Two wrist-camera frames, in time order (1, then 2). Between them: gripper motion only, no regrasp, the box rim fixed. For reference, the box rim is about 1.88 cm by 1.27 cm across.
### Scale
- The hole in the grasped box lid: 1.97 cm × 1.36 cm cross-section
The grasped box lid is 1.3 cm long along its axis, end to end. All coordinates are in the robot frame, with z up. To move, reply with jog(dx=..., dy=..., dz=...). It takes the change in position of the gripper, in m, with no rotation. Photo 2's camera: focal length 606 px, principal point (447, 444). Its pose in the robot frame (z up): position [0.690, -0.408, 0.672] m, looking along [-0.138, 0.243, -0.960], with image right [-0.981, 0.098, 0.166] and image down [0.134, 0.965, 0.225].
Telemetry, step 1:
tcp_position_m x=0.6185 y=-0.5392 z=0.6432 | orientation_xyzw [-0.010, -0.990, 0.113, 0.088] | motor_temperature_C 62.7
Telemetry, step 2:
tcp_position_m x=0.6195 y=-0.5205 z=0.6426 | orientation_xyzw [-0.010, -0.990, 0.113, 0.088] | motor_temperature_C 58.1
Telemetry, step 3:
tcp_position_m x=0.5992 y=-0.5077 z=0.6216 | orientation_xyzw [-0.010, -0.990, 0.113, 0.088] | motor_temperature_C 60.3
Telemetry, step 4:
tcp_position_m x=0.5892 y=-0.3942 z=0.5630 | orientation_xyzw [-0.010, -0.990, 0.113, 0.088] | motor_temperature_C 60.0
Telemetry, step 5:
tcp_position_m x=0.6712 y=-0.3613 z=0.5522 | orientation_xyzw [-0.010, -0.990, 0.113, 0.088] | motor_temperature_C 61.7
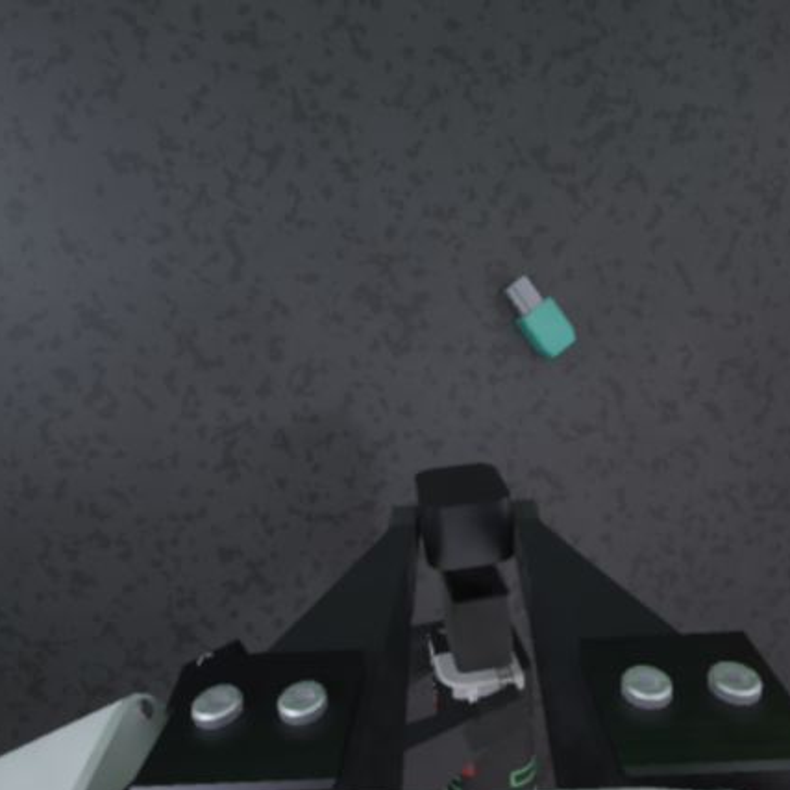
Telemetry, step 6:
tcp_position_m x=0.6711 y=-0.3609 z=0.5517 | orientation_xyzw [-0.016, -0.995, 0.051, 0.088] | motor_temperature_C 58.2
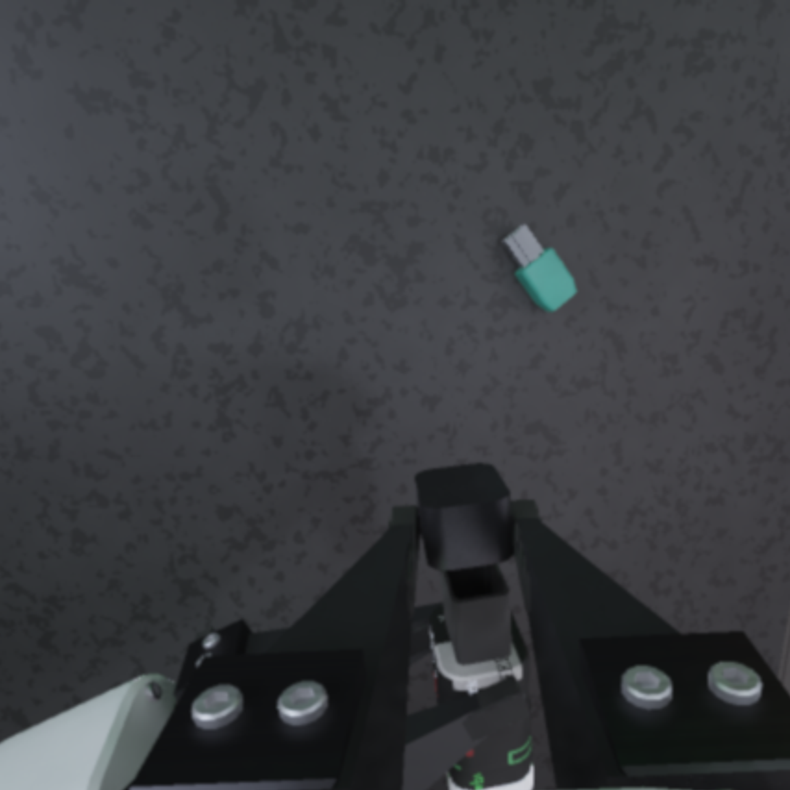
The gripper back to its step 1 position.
jog(dx=-0.0526, dy=-0.1783, dz=0.0915)
